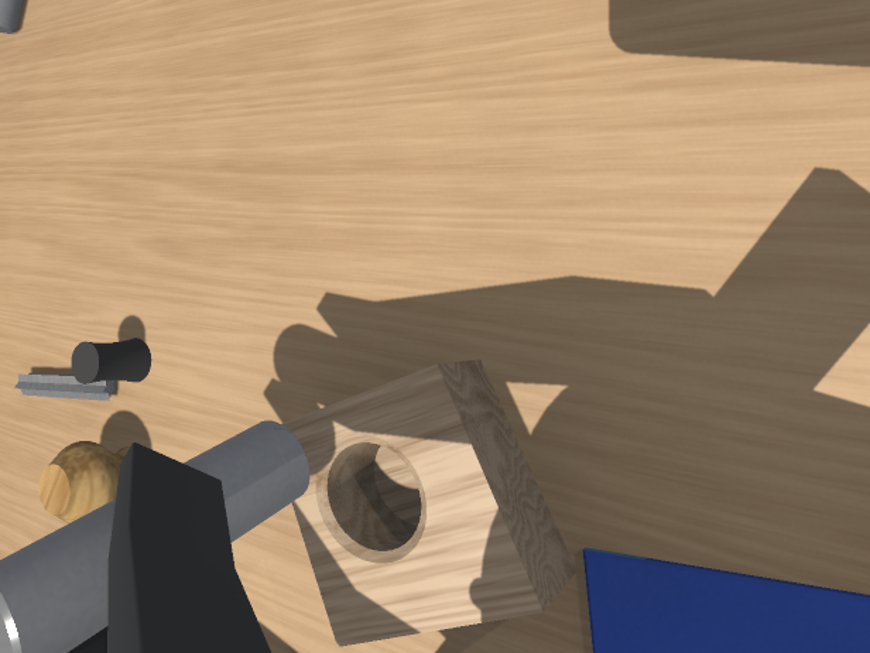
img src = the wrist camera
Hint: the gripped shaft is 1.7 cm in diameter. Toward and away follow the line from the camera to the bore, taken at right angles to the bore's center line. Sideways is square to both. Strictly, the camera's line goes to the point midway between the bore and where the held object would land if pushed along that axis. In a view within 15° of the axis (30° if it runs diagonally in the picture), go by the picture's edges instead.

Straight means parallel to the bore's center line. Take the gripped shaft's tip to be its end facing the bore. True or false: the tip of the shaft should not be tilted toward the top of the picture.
True
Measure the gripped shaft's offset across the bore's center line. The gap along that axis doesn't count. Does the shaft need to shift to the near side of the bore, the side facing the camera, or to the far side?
near
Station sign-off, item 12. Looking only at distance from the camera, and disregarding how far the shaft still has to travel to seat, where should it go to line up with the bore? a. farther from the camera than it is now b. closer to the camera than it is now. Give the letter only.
b
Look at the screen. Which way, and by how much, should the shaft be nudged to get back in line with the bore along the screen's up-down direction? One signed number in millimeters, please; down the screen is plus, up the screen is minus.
+12.7 mm
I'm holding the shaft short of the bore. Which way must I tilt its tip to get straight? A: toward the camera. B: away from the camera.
B
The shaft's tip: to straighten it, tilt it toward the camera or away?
Away, by 16°.
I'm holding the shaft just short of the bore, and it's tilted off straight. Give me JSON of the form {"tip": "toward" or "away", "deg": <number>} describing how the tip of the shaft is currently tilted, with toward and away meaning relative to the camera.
{"tip": "toward", "deg": 16}
